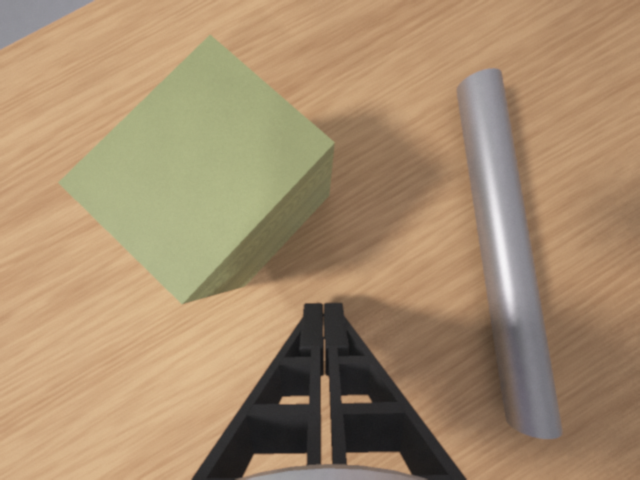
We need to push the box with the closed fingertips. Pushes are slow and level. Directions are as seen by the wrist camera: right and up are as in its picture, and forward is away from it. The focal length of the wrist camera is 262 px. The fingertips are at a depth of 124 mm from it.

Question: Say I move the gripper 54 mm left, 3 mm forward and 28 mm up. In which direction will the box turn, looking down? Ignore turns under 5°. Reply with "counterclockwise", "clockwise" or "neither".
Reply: clockwise
